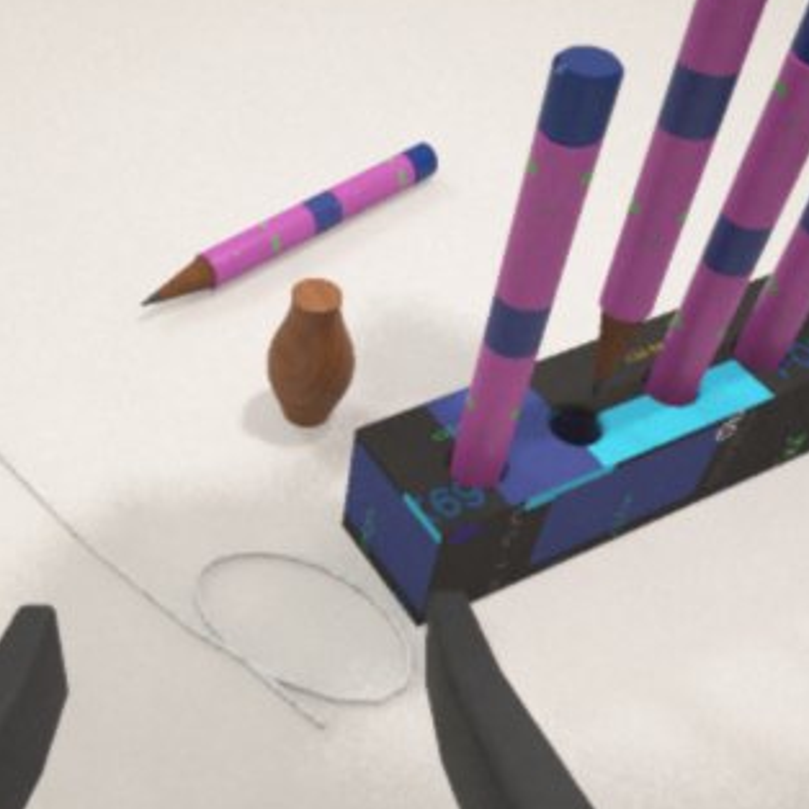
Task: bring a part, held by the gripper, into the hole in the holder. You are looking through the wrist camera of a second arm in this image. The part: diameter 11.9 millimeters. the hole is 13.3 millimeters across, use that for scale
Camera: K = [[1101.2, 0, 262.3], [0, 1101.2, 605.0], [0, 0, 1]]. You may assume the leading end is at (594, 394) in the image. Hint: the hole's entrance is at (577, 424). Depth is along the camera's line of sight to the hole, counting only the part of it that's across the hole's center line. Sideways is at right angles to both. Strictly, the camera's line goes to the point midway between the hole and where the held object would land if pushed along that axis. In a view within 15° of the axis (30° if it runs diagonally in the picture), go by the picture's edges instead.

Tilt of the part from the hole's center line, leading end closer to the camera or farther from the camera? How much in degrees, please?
4.2 degrees closer
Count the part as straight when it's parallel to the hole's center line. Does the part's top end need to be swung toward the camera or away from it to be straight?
The top end needs to be swung toward the camera.
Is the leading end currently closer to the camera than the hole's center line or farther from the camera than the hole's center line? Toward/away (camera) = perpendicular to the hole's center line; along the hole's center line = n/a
Farther
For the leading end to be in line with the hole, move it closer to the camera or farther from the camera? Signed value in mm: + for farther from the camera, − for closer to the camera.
-5
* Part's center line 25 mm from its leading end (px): (625, 304)
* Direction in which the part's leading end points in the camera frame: [-0.04, 0.64, 0.77]
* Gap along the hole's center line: 6 mm
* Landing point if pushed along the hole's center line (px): (587, 413)
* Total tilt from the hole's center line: 4.4 degrees
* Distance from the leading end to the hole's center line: 5 mm
